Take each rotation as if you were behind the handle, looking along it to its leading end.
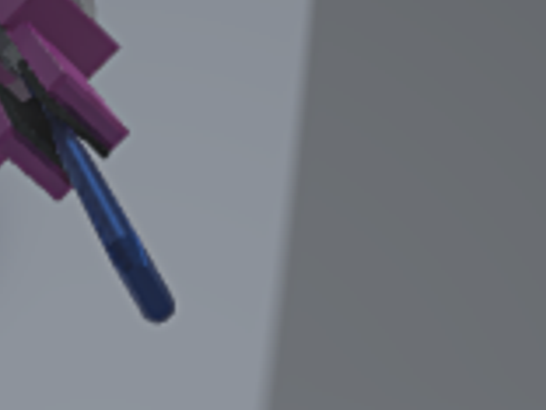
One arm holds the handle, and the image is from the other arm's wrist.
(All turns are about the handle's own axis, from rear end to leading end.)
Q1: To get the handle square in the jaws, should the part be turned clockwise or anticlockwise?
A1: Clockwise
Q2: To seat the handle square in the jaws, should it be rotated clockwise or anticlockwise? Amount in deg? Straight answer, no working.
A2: Clockwise, 15.5°
